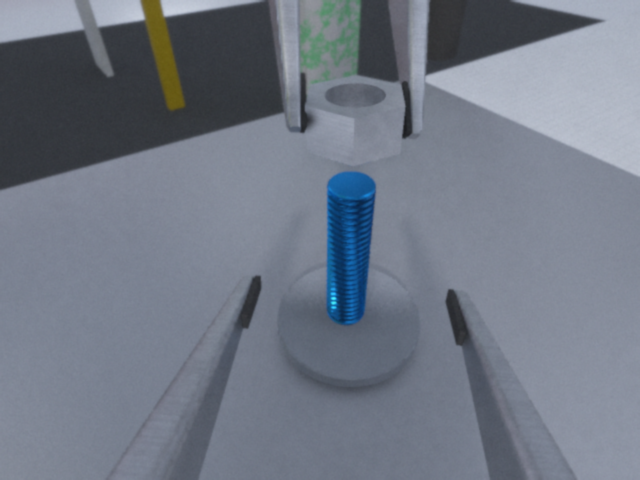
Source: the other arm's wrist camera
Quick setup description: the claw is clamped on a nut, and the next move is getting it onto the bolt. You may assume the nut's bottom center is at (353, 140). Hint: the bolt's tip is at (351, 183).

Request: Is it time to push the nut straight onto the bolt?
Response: Yes. It's lined up and straight, so slide it straight on.
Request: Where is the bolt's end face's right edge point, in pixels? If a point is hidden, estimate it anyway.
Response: (374, 184)
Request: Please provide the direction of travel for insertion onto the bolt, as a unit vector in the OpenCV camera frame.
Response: [0.01, 0.75, 0.66]
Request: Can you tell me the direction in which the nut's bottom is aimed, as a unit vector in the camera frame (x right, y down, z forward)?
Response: [0.03, 0.75, 0.66]
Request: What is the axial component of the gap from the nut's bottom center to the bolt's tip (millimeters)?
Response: 18.5 mm
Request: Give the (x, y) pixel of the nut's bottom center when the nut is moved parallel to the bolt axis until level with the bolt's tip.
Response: (351, 183)
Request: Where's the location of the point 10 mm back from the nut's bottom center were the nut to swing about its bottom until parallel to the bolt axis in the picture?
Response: (355, 114)
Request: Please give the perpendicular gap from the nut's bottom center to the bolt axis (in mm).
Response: 0.1 mm
